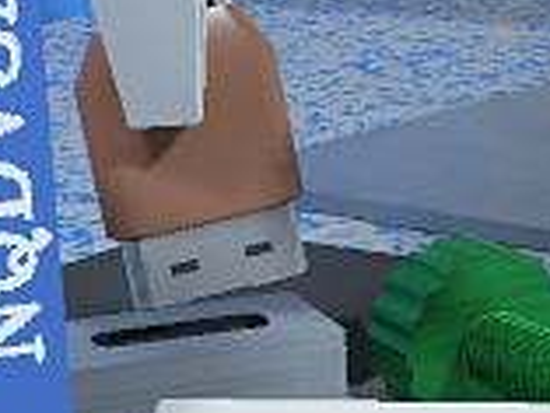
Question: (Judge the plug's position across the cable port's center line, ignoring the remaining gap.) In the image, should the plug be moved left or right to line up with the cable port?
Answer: Left

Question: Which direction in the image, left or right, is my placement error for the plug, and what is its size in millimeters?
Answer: Right, 5.3 mm

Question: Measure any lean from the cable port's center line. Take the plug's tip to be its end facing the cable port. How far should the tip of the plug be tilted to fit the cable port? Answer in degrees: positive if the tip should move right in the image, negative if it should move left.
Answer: -8°

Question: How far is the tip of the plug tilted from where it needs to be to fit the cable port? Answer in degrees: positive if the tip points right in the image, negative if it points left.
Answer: +8°

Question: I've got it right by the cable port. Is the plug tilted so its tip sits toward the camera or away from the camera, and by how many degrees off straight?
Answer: Tip toward the camera, 6°

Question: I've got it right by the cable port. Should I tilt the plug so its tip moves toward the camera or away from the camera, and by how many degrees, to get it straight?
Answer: Tip away from the camera, 6°

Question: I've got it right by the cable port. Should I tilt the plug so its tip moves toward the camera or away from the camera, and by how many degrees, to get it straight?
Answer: Tip away from the camera, 6°
